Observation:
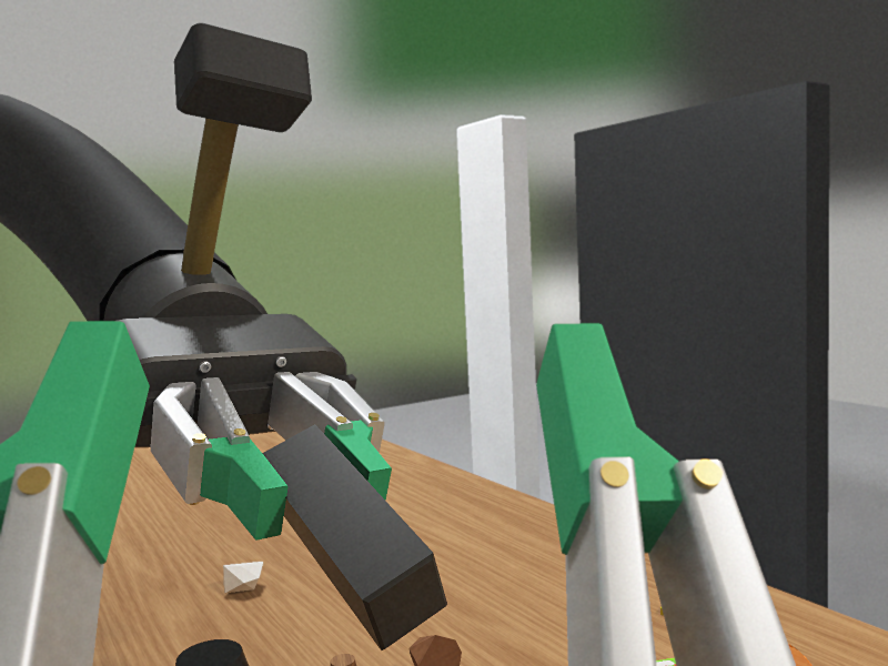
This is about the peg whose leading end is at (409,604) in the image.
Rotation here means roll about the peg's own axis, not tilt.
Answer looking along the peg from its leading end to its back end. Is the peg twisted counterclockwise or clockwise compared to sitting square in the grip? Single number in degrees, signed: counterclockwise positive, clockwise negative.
25
